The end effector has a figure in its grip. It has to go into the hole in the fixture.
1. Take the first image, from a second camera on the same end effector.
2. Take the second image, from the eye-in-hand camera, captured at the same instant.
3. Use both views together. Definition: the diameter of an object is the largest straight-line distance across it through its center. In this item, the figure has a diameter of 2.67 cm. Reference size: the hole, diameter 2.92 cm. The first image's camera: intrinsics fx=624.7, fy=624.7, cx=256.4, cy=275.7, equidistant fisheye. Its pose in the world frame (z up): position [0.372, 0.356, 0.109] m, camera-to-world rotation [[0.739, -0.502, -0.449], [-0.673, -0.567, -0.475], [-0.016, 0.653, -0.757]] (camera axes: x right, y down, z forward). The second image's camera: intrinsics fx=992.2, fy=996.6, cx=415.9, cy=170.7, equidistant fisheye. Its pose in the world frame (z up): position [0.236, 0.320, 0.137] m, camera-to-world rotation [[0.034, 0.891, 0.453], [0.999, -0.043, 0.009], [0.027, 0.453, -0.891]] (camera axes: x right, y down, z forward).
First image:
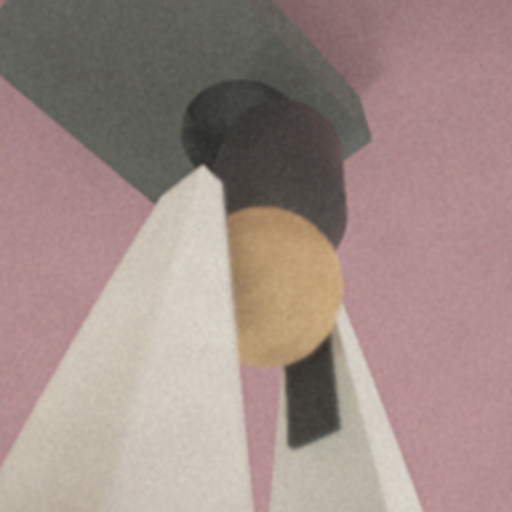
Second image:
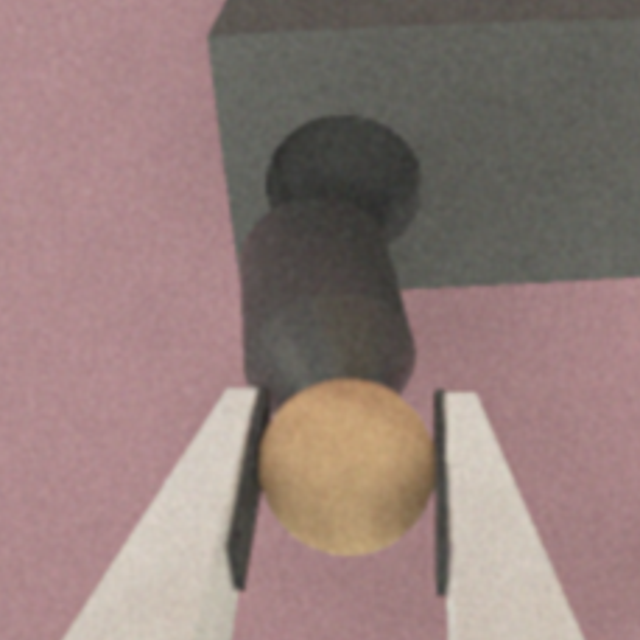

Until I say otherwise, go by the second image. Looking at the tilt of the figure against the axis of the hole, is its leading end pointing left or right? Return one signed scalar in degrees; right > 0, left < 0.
-8
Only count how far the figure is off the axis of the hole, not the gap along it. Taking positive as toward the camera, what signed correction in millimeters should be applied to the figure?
+8.8 mm
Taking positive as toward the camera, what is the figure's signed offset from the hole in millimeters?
-8.8 mm
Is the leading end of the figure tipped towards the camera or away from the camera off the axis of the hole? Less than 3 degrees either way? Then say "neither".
neither
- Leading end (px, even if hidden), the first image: (282, 156)
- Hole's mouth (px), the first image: (241, 135)
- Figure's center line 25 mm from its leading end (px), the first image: (274, 207)
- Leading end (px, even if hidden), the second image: (314, 262)
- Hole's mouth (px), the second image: (344, 187)
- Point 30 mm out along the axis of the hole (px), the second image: (337, 277)
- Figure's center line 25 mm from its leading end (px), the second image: (328, 349)
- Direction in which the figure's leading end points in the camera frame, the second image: [-0.17, -0.47, 0.87]
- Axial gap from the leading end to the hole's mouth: 12.5 mm
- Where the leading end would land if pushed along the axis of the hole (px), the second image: (318, 227)
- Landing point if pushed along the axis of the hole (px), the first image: (281, 130)
